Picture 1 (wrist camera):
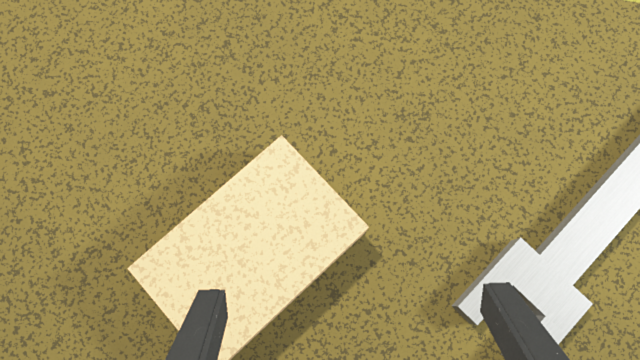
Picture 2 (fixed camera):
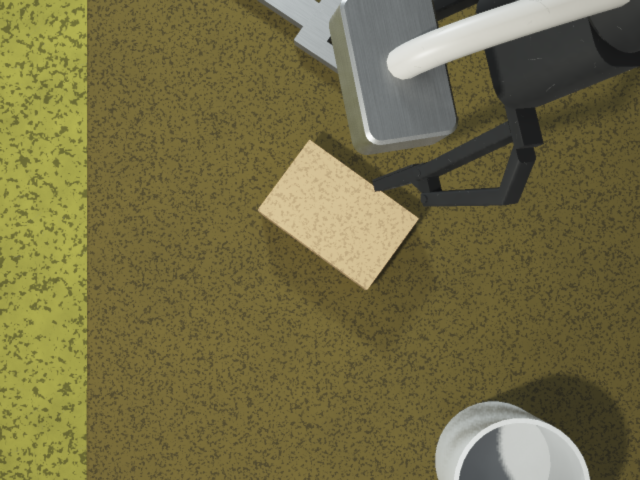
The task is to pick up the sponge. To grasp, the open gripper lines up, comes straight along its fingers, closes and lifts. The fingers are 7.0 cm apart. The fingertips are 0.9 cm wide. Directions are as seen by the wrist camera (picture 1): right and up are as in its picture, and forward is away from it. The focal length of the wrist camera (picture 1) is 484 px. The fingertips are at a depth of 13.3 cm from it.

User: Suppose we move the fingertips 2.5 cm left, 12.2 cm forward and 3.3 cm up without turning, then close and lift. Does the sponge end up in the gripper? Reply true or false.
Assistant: false

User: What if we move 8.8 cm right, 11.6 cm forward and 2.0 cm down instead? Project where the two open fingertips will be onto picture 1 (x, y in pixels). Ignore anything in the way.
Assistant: (441, 284) and (576, 281)

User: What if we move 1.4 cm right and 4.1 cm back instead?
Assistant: (259, 358) and (625, 348)
